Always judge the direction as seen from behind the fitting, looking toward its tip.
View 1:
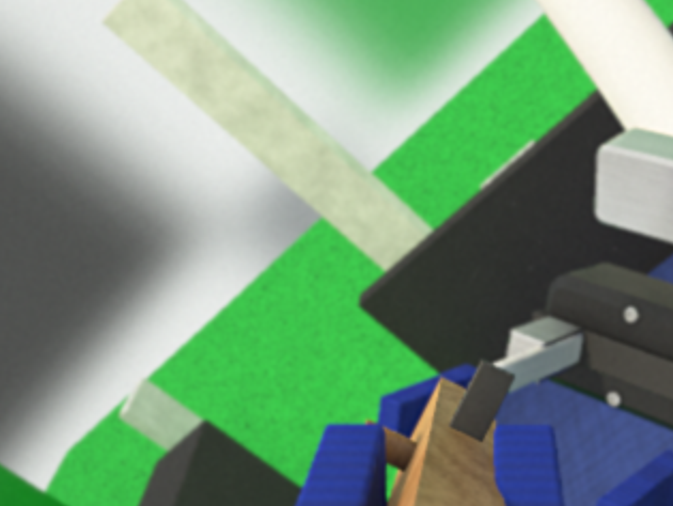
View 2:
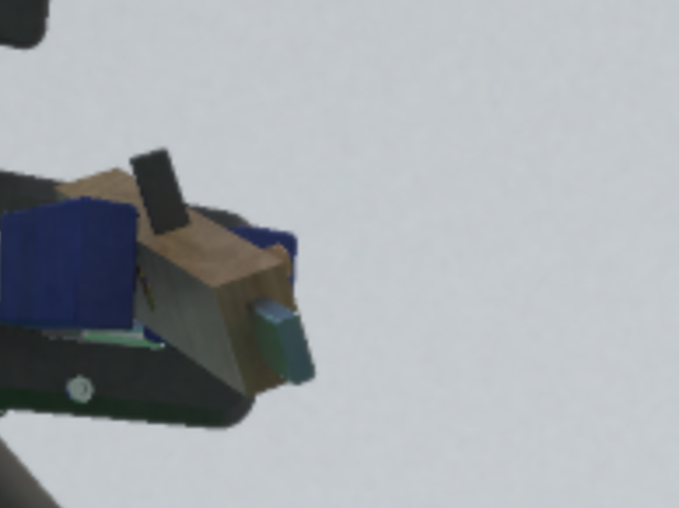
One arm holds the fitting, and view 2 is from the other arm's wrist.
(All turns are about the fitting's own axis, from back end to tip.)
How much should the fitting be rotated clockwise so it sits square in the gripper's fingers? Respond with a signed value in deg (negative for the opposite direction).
-26
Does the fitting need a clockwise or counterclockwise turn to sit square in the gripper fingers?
Counterclockwise
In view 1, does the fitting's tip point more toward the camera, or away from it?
Away
